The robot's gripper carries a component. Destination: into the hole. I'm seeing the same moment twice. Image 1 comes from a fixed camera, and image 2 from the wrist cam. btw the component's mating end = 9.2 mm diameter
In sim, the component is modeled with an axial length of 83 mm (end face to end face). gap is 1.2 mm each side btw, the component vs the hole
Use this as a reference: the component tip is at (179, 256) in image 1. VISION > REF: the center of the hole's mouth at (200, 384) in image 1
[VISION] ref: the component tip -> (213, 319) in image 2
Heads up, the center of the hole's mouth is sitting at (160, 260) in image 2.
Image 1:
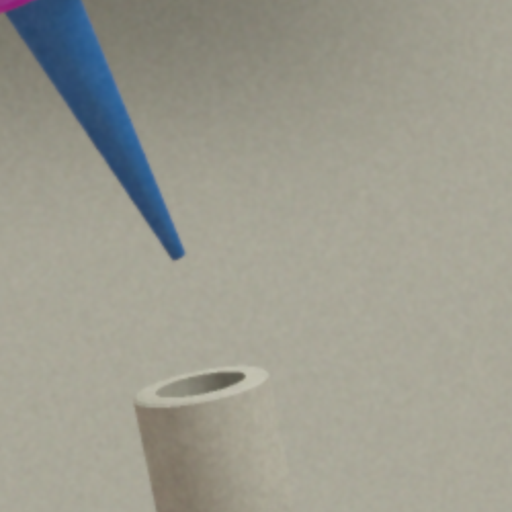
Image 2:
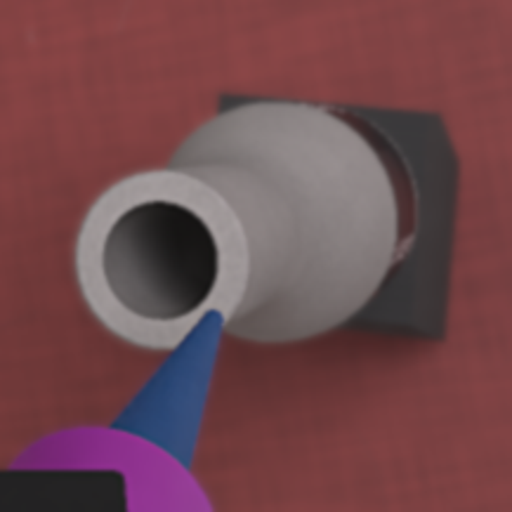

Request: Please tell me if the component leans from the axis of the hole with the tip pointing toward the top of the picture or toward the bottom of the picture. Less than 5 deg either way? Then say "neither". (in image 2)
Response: up

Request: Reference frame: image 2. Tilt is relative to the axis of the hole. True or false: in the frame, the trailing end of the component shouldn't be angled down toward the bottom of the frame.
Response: True

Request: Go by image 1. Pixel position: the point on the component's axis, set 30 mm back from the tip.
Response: (62, 40)

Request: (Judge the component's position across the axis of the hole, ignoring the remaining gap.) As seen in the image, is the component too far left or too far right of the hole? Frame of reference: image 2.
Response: Too far right

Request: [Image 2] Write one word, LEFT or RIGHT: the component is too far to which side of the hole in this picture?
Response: RIGHT

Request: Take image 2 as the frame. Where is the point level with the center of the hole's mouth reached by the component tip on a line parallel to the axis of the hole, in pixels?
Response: (247, 300)

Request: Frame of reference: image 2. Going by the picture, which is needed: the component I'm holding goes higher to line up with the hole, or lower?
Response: higher

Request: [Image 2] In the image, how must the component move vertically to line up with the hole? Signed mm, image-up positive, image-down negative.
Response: +3.6 mm

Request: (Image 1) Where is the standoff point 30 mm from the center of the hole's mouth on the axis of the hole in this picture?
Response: (153, 151)

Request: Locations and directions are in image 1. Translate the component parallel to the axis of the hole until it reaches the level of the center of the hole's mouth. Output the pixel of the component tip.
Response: (208, 399)

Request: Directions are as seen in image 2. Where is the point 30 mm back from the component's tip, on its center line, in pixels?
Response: (132, 480)

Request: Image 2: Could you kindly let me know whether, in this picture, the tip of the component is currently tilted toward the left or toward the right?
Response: The tip is tilted toward the right.

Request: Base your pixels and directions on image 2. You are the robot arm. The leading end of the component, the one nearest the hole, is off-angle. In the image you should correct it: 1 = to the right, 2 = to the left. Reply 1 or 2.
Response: 2

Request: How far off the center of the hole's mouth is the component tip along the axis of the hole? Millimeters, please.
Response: 18.1 mm

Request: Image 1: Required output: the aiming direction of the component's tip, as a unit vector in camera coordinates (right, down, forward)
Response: [0.41, 0.84, 0.36]

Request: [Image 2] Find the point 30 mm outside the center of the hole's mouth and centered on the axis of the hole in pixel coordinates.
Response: (86, 286)

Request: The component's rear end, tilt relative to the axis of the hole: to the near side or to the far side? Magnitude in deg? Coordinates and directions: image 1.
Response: near side, 6 deg

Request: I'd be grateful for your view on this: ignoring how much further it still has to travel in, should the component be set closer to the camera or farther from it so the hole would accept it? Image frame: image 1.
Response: farther

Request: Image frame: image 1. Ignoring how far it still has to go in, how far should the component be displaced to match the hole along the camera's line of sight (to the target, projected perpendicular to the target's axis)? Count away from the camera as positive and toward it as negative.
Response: +9.2 mm
